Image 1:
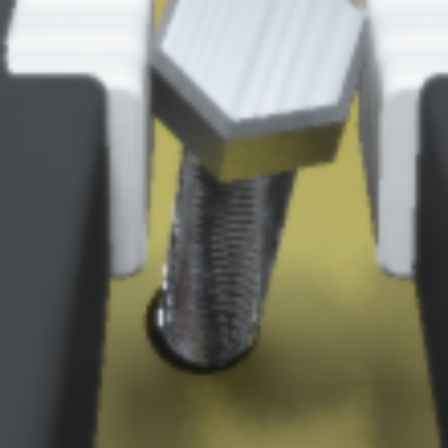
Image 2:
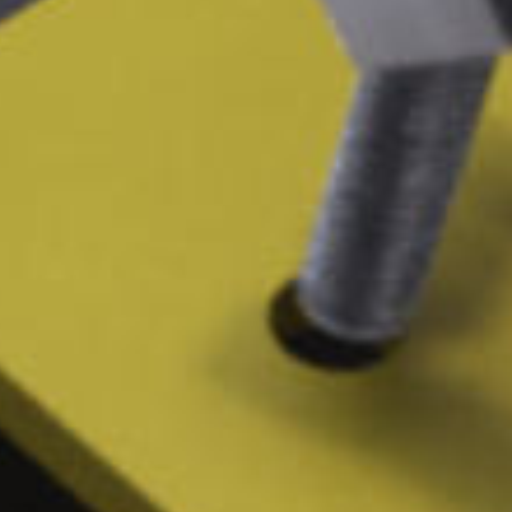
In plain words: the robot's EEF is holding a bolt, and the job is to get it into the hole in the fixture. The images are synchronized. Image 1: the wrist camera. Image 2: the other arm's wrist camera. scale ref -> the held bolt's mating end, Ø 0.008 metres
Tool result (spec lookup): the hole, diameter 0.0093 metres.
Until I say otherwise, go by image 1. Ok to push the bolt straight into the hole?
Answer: Not yet. Tilt the bolt's back end 4° to the left and 5° further from the camera, pivoting on its lower end. Shift the bolt 1 mm to the left and 1 mm further from the camera. Then slide it straight in.
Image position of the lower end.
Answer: (209, 319)
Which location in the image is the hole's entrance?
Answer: (202, 321)
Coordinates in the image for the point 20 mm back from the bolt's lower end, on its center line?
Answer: (230, 210)
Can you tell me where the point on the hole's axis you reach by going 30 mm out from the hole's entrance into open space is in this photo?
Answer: (199, 118)
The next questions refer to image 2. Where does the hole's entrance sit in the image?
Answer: (336, 319)
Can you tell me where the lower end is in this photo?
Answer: (356, 298)
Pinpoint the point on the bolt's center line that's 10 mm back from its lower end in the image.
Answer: (390, 187)
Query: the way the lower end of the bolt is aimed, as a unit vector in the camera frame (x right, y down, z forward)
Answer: [-0.11, 0.57, 0.82]
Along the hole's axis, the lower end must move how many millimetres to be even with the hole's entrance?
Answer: 2 mm
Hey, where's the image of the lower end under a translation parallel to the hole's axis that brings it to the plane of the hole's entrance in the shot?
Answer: (352, 319)
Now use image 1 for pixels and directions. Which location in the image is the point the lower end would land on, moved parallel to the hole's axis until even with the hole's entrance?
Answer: (209, 331)
